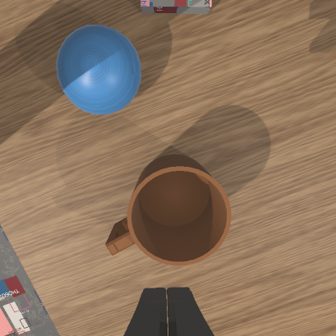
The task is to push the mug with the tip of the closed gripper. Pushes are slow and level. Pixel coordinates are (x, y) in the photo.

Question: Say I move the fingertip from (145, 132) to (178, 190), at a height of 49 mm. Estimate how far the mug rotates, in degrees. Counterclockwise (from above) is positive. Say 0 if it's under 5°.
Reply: -25
